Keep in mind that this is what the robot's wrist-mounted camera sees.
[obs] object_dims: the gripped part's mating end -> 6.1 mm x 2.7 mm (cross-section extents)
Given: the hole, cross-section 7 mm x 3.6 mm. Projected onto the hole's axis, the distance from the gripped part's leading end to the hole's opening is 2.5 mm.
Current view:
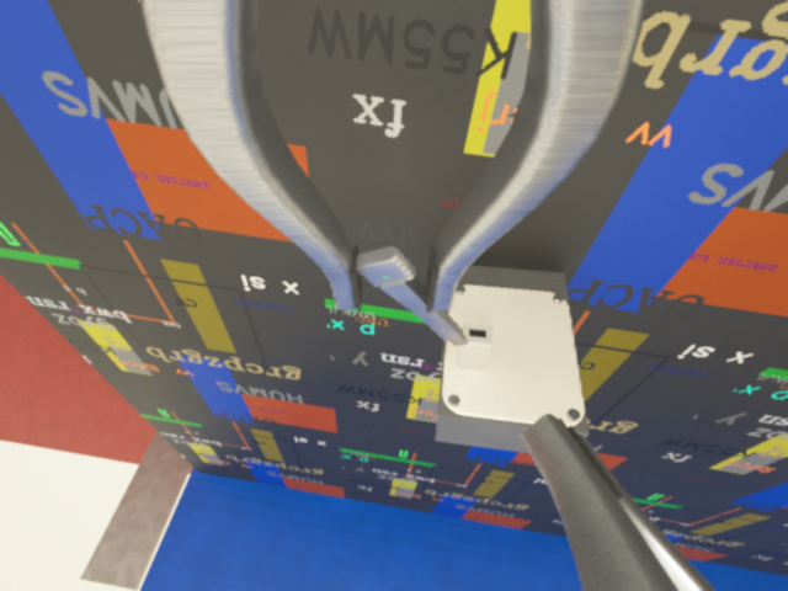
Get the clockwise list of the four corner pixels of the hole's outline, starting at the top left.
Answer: (469, 329), (485, 330), (485, 337), (469, 335)
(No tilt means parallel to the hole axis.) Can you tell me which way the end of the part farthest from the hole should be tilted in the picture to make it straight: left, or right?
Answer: Right
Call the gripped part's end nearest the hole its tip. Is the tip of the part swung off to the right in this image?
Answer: Yes.
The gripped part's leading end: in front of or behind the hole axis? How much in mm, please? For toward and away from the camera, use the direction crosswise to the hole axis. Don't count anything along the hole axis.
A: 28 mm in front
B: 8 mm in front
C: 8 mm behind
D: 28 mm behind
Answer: B
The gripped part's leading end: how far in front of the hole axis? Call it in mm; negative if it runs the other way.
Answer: 8
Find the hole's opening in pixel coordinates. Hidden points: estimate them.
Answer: (477, 333)
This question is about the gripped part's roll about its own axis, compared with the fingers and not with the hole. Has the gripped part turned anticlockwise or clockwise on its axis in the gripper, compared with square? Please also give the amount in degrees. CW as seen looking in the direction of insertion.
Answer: Clockwise, 6 degrees
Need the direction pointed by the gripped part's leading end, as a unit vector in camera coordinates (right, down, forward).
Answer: [0.49, 0.44, 0.75]
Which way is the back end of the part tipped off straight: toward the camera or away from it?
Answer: The back end is tipped toward the camera.
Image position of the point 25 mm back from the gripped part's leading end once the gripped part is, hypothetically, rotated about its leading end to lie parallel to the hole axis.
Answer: (467, 306)
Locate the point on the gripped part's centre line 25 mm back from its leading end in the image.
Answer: (437, 319)
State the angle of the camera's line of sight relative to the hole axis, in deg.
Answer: 36 degrees
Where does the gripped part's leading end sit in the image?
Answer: (461, 342)
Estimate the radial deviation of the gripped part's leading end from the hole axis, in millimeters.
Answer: 10 mm
